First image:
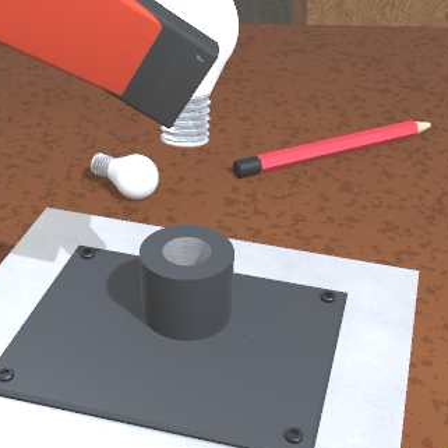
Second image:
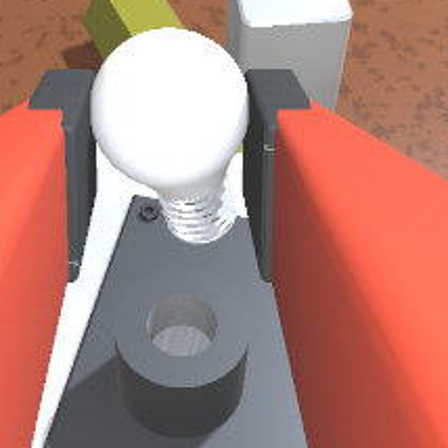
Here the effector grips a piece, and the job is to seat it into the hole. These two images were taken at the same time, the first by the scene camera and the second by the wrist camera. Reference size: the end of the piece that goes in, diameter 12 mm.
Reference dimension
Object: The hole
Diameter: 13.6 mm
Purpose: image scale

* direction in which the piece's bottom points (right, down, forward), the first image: [-0.05, 0.87, 0.49]
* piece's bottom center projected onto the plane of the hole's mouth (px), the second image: (197, 325)
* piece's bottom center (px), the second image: (202, 216)
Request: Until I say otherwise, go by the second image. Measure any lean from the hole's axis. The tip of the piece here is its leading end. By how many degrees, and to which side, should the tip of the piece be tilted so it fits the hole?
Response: 12.0° to the left
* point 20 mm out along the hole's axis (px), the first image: (186, 187)
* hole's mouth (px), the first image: (187, 251)
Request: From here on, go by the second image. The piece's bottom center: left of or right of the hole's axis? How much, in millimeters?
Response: 3 mm right
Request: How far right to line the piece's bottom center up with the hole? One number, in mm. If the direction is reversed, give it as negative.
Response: -3
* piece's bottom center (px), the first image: (184, 141)
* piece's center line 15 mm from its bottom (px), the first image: (185, 77)
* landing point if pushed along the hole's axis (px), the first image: (185, 257)
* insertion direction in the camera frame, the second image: [0.00, 0.68, 0.73]
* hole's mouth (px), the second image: (182, 324)
